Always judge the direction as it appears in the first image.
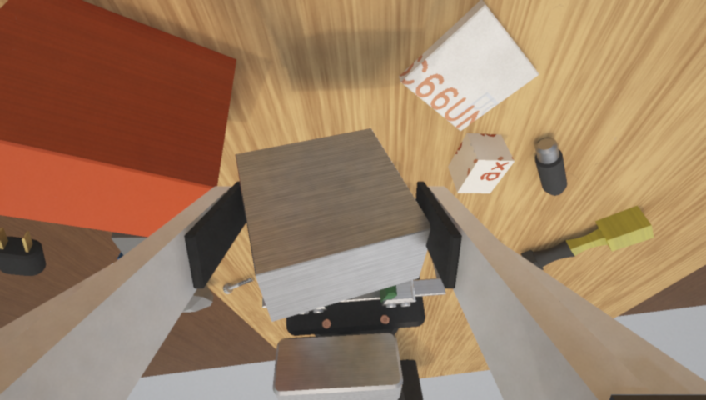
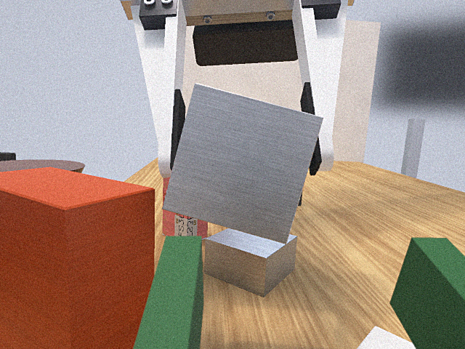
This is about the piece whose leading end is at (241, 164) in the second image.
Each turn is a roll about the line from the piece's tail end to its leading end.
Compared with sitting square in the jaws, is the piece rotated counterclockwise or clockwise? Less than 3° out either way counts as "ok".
counterclockwise

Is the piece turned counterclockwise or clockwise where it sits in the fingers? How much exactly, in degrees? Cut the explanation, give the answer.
18° counterclockwise
